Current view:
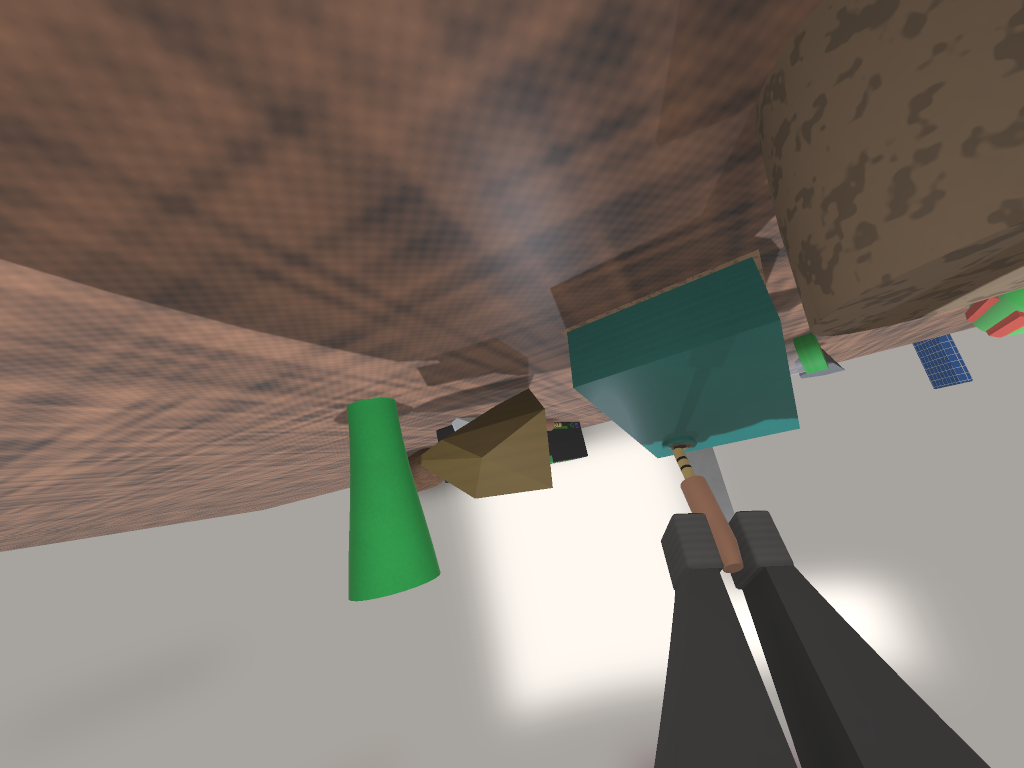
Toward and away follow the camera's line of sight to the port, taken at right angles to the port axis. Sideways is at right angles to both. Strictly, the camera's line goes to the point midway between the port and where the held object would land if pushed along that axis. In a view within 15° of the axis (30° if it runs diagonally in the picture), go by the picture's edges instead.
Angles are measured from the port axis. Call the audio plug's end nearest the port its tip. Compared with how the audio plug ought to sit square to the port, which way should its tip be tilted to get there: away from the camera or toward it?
Toward it
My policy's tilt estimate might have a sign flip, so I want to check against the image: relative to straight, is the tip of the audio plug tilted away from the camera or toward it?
The tip is tilted away from the camera.
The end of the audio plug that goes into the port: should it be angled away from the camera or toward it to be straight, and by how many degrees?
Toward the camera, 19°
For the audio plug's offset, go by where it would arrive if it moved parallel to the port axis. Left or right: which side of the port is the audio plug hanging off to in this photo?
left
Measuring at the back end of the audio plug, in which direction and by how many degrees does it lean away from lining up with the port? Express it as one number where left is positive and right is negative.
-10°
